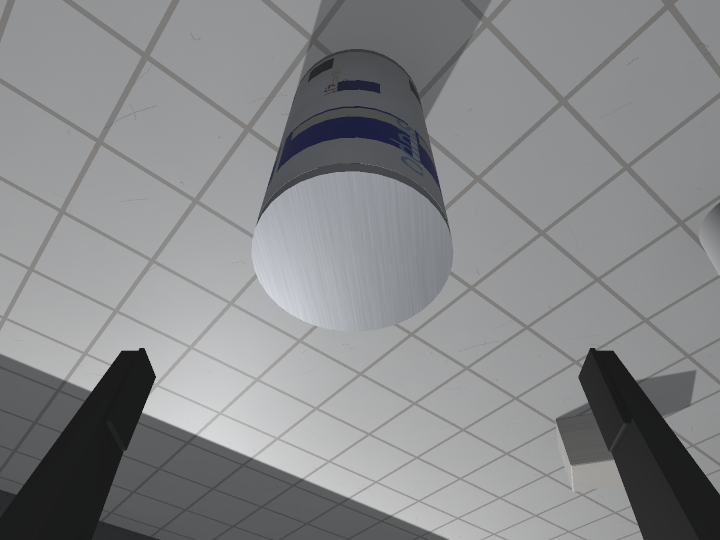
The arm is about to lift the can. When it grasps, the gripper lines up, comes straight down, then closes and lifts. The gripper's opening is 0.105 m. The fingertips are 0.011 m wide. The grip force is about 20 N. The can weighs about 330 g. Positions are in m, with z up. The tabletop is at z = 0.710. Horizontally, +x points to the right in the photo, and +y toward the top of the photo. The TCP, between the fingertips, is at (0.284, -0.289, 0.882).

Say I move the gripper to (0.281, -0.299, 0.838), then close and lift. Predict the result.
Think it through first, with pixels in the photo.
Open fingertips: (192, 277) and (516, 276)
Their height above the table: 0.128 m
Way in: clear.
Between the pads: nothing. They close 0.006 m short of it.
Answer: The fingers miss it, and close on air.
